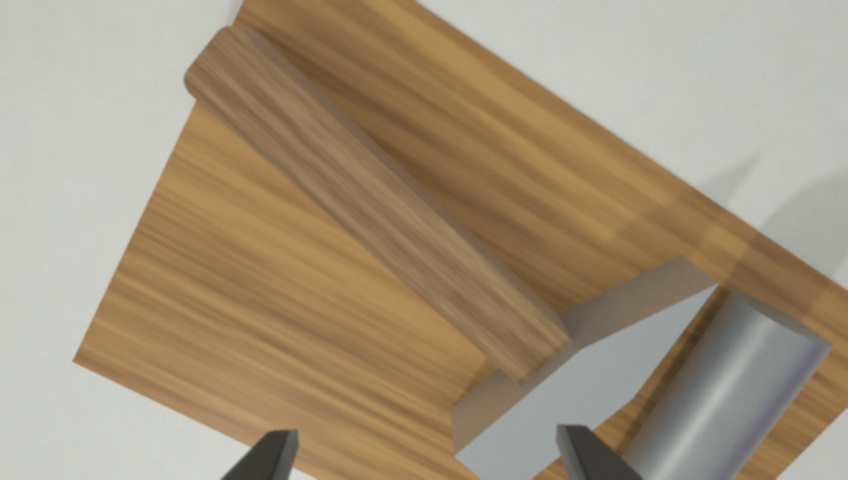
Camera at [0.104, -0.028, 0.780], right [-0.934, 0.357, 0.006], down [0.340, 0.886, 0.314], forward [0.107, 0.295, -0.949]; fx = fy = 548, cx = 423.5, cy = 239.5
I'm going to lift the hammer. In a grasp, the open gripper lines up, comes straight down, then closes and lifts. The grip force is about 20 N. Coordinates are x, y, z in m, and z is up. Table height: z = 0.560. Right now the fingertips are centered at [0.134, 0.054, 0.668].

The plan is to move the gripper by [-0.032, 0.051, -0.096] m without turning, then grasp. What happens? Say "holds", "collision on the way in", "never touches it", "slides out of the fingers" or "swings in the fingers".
collision on the way in
